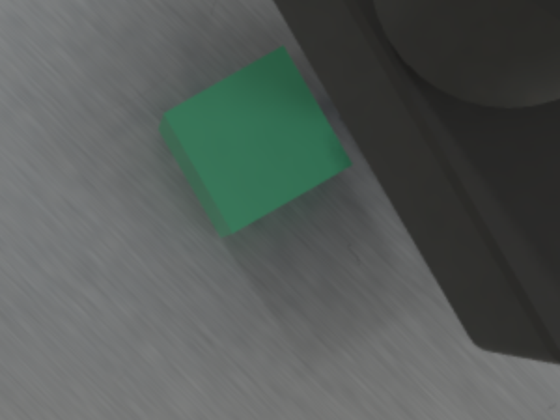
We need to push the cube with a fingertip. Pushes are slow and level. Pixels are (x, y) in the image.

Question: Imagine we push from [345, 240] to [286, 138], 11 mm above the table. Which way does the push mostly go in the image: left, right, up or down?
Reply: up

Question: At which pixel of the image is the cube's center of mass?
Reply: [250, 146]

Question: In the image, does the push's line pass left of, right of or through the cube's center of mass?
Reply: Right of it

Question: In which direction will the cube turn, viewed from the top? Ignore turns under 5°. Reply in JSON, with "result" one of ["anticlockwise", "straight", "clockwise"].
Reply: {"result": "anticlockwise"}
